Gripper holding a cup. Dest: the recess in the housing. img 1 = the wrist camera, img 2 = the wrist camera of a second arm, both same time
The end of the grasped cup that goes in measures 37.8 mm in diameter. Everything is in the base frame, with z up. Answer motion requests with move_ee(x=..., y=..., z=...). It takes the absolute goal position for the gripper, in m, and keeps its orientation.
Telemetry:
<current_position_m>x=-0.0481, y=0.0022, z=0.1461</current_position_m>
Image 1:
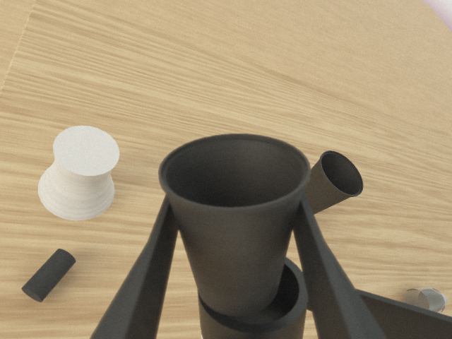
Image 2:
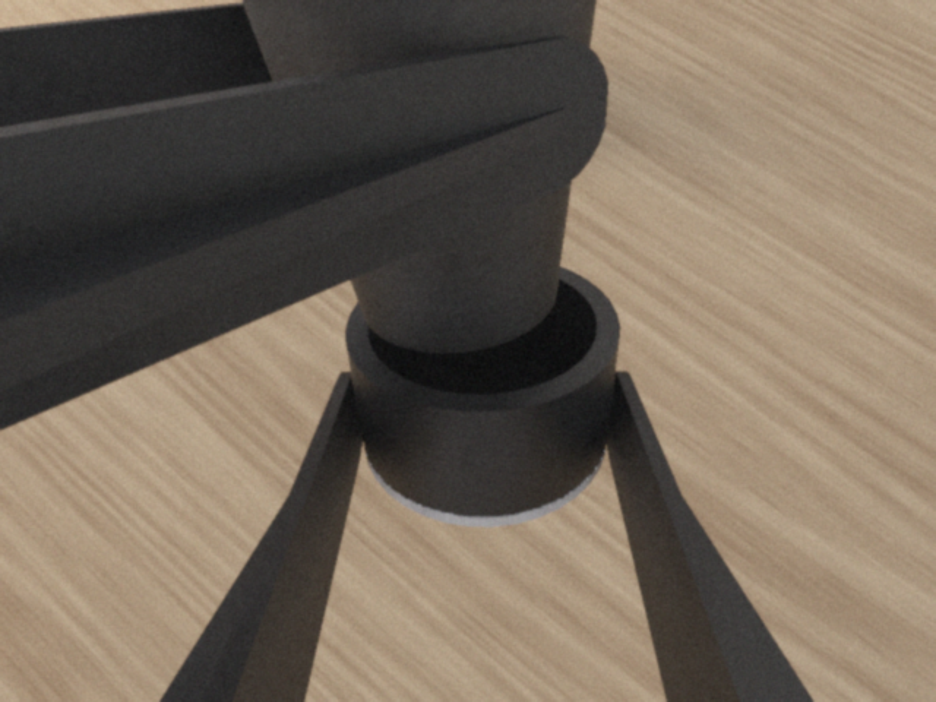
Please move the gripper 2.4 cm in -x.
move_ee(x=-0.0721, y=0.0022, z=0.1461)
